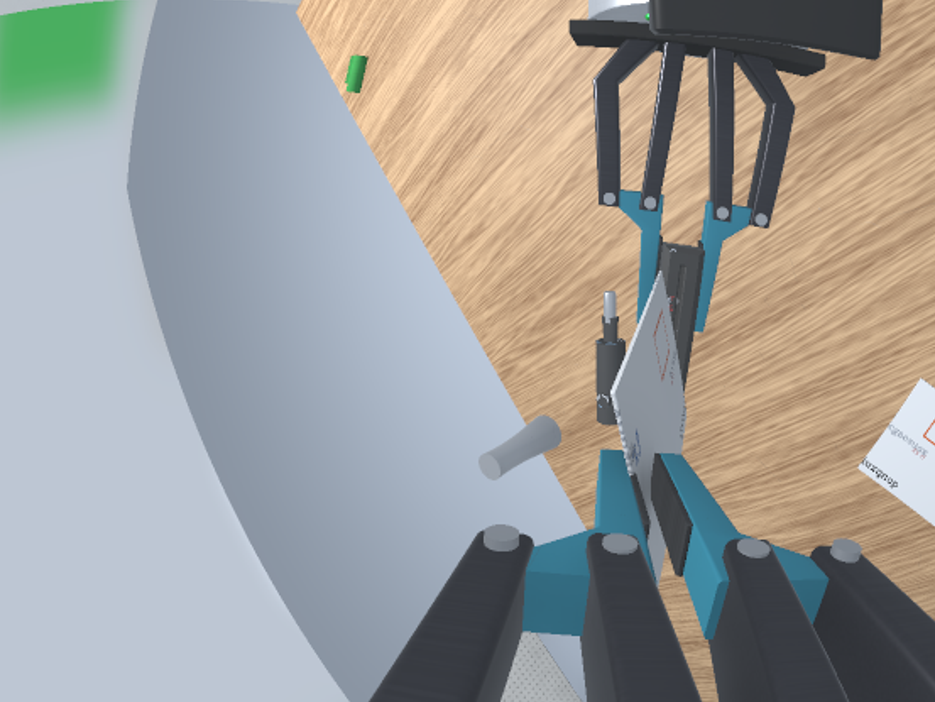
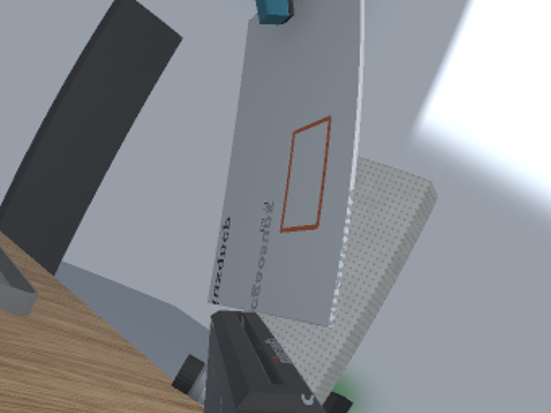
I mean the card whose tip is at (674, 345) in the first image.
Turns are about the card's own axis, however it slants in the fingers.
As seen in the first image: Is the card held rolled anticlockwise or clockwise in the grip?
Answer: Anticlockwise

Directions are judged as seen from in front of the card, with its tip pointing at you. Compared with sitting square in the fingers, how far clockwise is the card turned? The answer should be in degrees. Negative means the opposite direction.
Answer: 18

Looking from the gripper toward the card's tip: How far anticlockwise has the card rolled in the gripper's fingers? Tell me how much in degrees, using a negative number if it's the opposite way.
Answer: 18

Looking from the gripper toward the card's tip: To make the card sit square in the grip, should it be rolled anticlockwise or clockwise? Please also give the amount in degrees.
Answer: 18° clockwise
